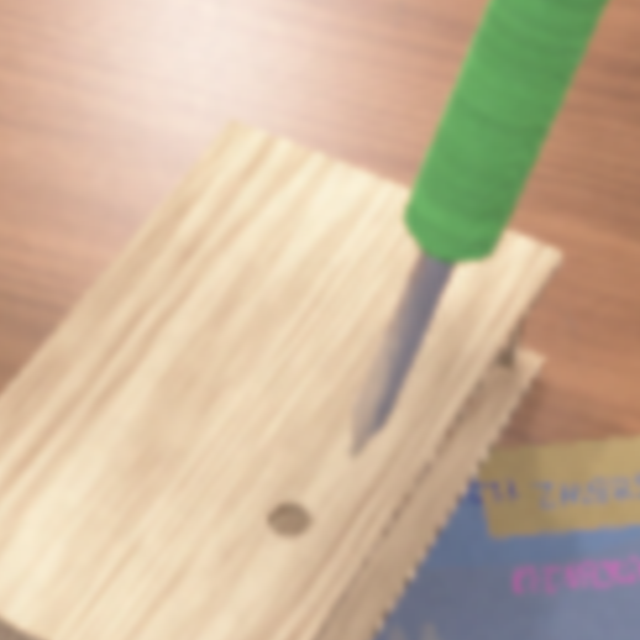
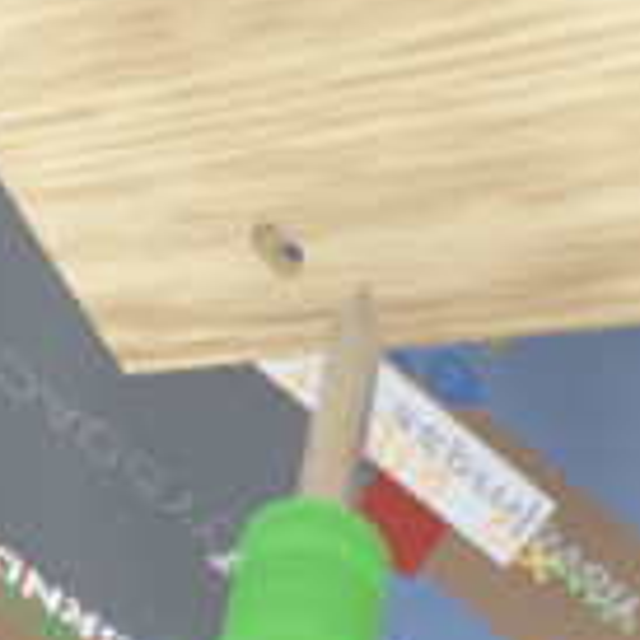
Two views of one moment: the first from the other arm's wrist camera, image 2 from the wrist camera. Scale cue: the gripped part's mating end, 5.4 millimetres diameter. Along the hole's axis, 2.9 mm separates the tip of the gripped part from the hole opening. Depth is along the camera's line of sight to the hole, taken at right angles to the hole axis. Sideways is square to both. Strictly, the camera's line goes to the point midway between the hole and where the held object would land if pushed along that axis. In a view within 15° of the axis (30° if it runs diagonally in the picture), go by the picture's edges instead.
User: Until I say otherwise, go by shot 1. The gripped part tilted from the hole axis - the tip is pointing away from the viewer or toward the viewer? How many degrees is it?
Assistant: 16° toward
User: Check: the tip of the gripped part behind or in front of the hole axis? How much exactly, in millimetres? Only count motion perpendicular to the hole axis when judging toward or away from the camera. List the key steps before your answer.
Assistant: Shot 1: tip at (352, 457), hole at (289, 520)
Shot 2: tip at (365, 285), hole at (277, 249)
Let g be the gap along the axis, d the offset away from shot 1's camera, and s the offset to the right in shot 1
s ≈ 8.5 mm
In shot 1 it looks 8.8 mm out along the axis: 0.55 g + 0.83 d - 0.02 s = 8.8
In shot 2 it looks -4.0 mm out along the axis: 0.75 g - 0.67 d - 0.03 s = -4.0
Solving: g = 2.9 mm, d = 8.9 mm
Answer: 8.9 mm behind
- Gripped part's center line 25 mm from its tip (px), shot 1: (411, 319)
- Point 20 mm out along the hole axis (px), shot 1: (290, 435)
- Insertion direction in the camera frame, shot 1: [0.02, 0.62, 0.78]
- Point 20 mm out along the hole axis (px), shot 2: (174, 362)
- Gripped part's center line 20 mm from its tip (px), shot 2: (343, 413)
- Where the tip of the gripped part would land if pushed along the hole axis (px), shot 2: (379, 269)
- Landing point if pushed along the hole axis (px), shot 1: (351, 469)
